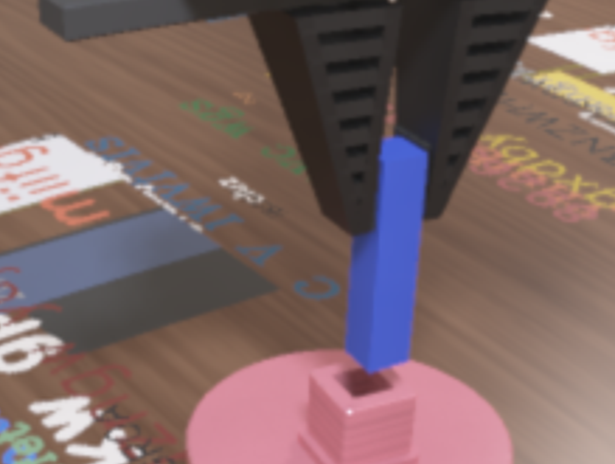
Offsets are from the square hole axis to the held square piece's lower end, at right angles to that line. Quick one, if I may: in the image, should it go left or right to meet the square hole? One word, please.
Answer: left
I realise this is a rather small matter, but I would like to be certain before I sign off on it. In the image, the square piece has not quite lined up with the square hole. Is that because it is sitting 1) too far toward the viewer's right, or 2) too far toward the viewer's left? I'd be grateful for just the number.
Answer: 1
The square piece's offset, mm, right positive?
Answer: 2.4 mm
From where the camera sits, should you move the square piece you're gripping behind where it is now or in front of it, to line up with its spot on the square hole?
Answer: Behind
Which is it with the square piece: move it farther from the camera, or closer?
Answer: Move it farther from the camera, 3.4 mm.
